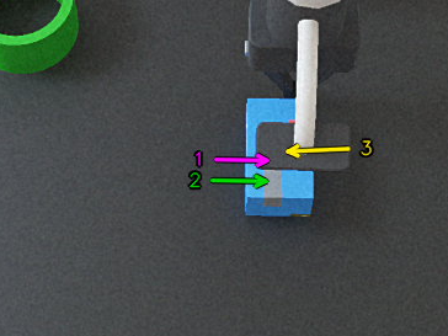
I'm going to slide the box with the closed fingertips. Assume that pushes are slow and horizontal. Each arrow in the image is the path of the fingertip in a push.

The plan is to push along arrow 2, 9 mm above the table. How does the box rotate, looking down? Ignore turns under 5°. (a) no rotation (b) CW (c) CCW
c
